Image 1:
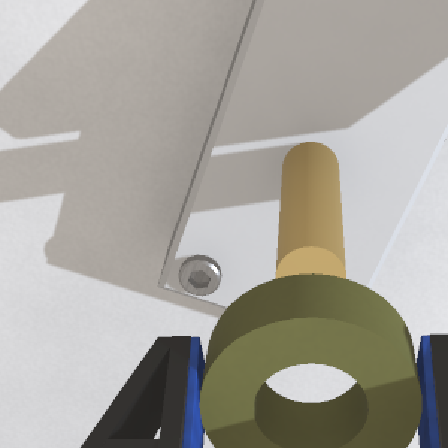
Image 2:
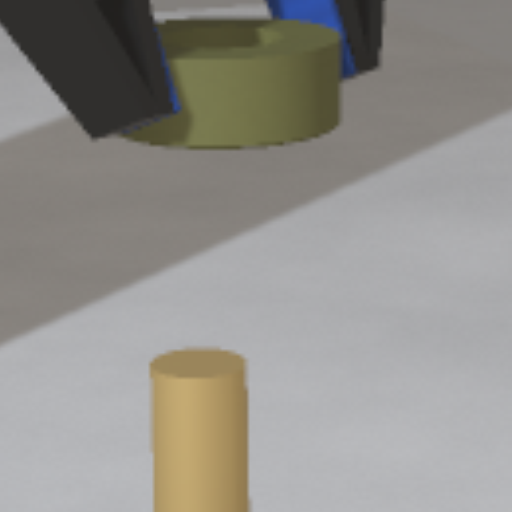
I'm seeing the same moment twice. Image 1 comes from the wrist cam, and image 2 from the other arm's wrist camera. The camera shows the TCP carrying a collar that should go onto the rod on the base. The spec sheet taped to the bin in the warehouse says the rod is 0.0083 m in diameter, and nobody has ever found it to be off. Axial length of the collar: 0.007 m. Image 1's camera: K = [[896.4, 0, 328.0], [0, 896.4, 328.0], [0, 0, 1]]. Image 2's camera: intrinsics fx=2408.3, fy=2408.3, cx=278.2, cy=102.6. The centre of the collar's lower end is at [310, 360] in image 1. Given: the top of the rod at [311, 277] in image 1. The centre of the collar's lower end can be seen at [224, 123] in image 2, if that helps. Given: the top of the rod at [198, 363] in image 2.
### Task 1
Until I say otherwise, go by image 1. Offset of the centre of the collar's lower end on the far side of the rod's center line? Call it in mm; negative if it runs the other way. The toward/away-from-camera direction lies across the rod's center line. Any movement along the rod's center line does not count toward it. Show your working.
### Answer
Image 1: leading end at [310, 360], rod at [311, 277]
Image 2: leading end at [224, 123], rod at [198, 363]
Let g be the gap along the axis, d the offset away from image 1's camera, and s the offset to the right in image 1
s ≈ 0.0 mm
In image 1 it looks 7.8 mm out along the axis: 0.51 g + 0.86 d = 7.8
In image 2 it looks 19.7 mm out along the axis: 0.95 g + 0.23 d - 0.21 s = 19.7
Solving: g = 21.6 mm, d = -3.8 mm
Answer: -3.8
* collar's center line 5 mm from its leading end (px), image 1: [311, 393]
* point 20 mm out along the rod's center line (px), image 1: [311, 382]
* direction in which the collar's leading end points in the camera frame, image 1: [-0.02, -0.56, 0.83]
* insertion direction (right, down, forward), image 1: [-0.02, -0.56, 0.83]
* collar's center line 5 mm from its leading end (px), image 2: [223, 64]
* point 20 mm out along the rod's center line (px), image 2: [193, 135]
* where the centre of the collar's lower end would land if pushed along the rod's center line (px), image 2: [229, 372]
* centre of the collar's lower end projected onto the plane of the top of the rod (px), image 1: [310, 249]
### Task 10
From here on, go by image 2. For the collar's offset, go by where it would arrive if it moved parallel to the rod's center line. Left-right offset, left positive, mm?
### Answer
-2.6 mm
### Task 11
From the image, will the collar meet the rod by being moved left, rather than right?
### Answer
Yes
